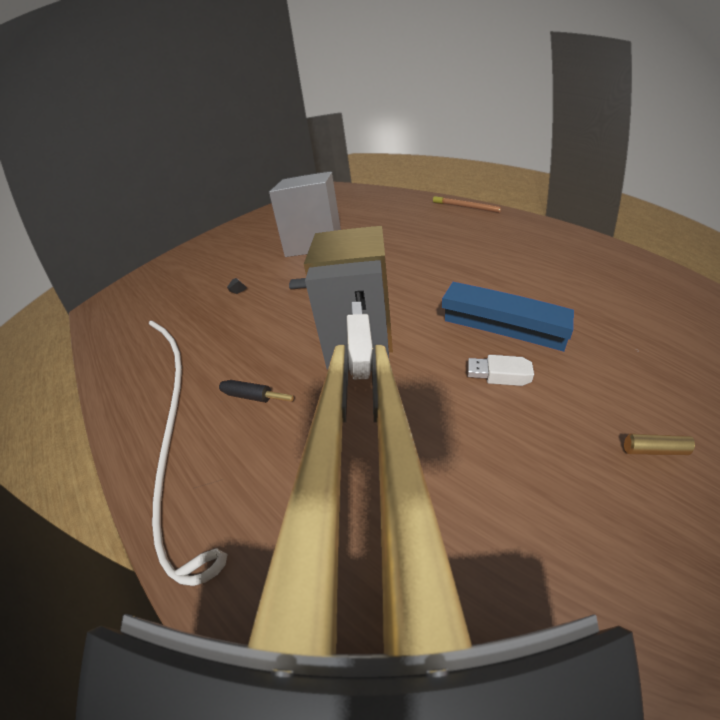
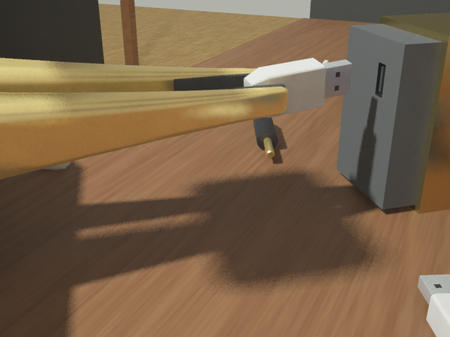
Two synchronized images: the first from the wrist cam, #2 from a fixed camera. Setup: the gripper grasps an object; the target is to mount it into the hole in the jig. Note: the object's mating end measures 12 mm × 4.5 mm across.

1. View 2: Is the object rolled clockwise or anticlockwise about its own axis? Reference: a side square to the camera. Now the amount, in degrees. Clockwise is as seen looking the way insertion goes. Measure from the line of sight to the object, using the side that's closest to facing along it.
Clockwise, 26 deg
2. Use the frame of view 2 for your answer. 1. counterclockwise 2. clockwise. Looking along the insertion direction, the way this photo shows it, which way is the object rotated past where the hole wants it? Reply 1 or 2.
2
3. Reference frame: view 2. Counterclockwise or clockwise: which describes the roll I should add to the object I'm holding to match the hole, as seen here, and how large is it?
Counterclockwise, 7°.
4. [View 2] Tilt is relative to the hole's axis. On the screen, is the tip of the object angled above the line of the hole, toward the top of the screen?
Yes
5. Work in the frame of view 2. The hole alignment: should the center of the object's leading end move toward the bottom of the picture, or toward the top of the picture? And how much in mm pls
Down, 2 mm
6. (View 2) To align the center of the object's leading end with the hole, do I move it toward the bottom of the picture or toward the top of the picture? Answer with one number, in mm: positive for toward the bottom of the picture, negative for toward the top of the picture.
2
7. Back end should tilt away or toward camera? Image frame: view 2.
away
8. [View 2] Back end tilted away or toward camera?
toward
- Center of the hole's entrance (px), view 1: (360, 300)
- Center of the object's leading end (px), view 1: (356, 311)
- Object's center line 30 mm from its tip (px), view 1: (359, 353)
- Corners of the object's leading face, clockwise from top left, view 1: (351, 301), (360, 301), (360, 320), (352, 320)
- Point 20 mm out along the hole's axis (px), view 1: (359, 322)
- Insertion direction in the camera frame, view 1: [0.02, -0.67, 0.74]
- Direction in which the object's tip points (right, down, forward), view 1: [-0.06, -0.72, 0.69]
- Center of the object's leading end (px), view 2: (347, 76)
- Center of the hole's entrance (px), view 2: (380, 80)
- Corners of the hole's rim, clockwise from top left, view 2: (378, 62), (386, 65), (381, 98), (375, 94)
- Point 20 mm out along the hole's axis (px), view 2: (331, 84)
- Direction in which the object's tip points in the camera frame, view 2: [0.94, -0.22, 0.27]
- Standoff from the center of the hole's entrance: 13 mm
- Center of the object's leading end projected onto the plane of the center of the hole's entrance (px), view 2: (378, 74)
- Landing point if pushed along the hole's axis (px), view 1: (357, 297)
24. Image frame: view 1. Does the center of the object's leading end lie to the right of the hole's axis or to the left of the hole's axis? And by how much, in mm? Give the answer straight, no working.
Left, 2 mm
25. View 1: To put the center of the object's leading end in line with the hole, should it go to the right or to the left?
Right
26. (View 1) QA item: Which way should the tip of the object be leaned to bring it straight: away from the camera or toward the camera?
The tip should be leaned 4° away from the camera.
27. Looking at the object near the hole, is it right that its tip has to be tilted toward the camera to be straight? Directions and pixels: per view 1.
No
